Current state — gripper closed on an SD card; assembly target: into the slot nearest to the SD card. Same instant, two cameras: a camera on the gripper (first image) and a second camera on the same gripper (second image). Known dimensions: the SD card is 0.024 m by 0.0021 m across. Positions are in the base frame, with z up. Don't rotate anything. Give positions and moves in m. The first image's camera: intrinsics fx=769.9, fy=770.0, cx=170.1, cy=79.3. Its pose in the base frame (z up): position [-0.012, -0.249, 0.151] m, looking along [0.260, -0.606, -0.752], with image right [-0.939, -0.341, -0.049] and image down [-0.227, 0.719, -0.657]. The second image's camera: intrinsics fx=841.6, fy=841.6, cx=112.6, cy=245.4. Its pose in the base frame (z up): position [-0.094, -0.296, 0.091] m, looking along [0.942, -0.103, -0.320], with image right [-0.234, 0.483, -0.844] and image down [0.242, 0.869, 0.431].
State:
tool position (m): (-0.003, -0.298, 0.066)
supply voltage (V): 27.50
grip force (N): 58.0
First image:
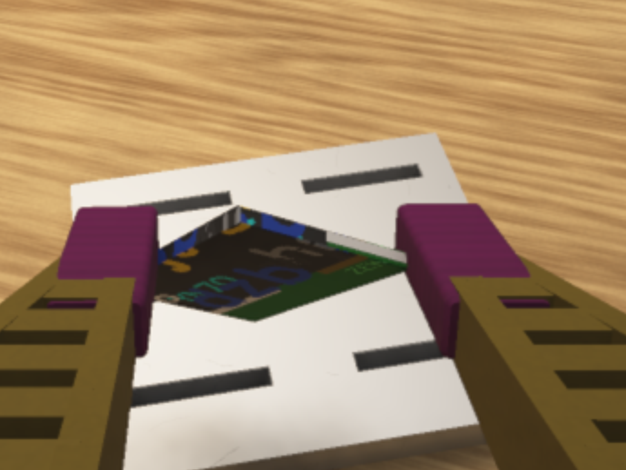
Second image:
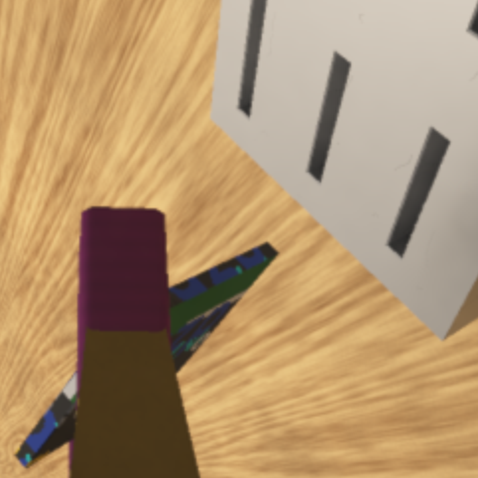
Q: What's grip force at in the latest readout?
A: 58.0 N
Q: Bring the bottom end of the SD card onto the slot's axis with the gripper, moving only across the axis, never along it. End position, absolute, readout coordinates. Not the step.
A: (-0.005, -0.298, 0.066)
